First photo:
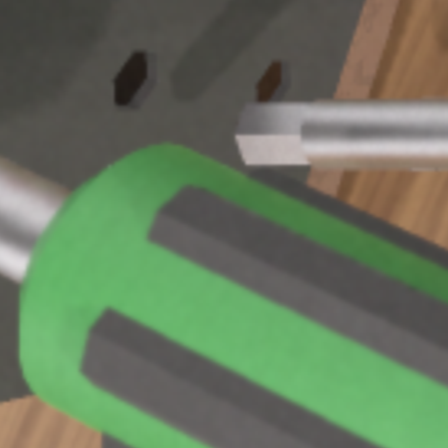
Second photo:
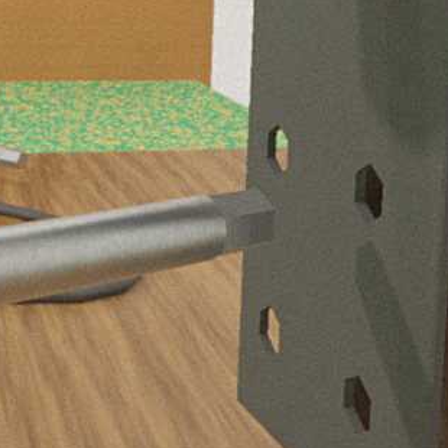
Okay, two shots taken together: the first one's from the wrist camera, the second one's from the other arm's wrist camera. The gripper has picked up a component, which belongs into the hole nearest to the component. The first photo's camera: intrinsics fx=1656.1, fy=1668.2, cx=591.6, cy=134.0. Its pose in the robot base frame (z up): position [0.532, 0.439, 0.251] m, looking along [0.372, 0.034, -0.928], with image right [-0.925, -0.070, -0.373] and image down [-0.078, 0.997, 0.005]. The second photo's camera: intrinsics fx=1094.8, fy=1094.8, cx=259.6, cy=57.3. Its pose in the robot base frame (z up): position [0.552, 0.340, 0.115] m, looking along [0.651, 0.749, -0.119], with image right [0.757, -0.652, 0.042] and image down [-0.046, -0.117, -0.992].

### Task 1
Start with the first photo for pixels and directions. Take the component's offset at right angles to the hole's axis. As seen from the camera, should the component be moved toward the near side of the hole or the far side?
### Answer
near

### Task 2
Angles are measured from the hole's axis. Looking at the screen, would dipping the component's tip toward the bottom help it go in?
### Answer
No

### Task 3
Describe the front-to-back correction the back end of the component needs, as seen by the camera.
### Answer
Leaning away from the camera

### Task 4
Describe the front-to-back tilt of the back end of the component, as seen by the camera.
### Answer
Leaning toward the camera

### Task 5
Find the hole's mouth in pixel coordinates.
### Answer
(136, 80)

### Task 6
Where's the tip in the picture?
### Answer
(252, 134)

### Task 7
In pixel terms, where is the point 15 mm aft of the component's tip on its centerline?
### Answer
(355, 134)

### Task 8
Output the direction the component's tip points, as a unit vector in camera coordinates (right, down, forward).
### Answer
[-0.92, 0.00, 0.40]

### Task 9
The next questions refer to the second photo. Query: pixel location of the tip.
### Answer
(257, 218)

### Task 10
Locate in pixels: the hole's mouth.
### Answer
(368, 193)

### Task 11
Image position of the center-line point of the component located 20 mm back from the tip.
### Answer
(143, 239)

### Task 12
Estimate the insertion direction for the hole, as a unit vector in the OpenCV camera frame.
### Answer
[0.91, -0.01, 0.41]

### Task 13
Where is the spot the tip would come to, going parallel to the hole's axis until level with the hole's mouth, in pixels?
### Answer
(364, 209)

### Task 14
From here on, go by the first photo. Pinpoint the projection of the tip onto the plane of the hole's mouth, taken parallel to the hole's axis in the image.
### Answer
(147, 87)

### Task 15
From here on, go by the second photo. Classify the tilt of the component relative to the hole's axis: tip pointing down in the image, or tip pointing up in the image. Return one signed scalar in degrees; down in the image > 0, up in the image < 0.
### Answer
-4

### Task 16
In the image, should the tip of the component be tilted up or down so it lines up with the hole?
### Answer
down

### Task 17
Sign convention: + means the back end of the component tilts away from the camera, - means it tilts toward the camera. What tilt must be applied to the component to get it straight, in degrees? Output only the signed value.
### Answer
+21

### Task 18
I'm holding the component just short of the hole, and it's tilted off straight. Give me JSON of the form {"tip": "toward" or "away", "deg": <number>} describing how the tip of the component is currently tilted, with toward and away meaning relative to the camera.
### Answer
{"tip": "away", "deg": 21}
